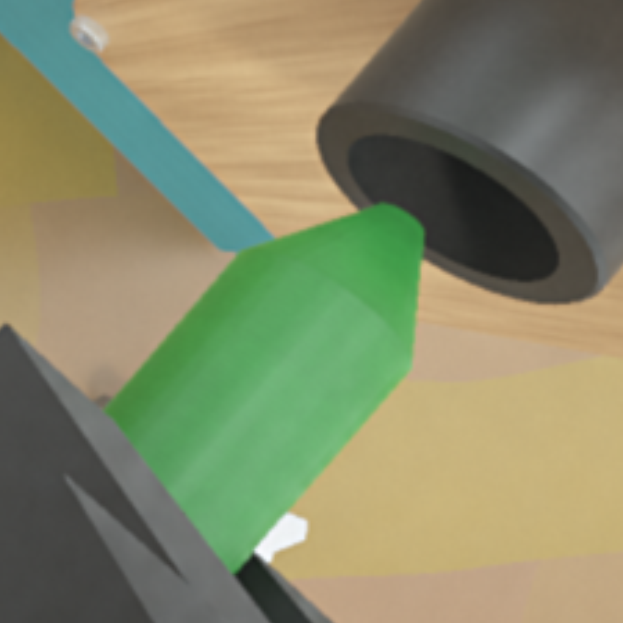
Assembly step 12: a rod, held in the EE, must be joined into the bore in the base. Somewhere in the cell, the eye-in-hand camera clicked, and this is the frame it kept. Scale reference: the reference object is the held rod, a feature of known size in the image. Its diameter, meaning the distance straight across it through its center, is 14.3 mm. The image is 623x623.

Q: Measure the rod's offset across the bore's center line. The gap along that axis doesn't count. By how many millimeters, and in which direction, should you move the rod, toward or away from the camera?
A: 1.2 mm away from the camera
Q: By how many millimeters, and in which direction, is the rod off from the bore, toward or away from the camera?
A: 1.2 mm toward the camera
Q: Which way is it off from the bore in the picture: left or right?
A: Left
